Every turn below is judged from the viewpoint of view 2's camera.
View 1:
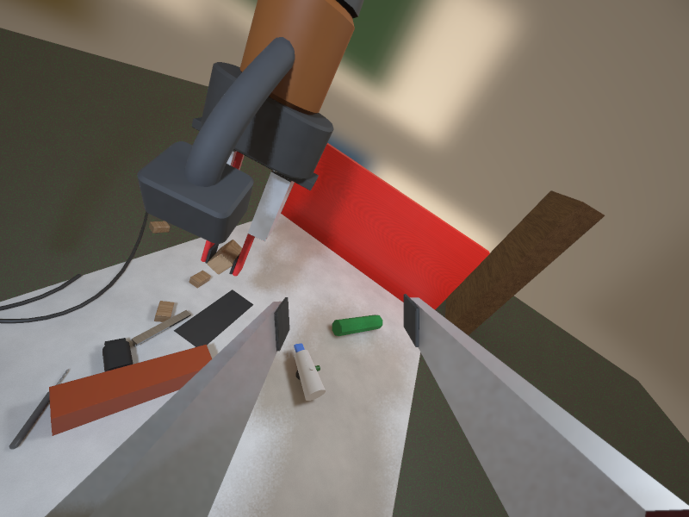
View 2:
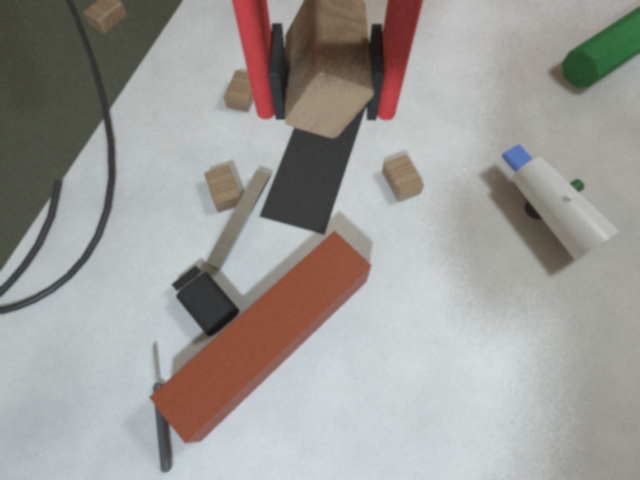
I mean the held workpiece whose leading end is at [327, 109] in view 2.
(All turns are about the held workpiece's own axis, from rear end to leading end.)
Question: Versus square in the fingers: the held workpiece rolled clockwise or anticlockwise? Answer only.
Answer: clockwise
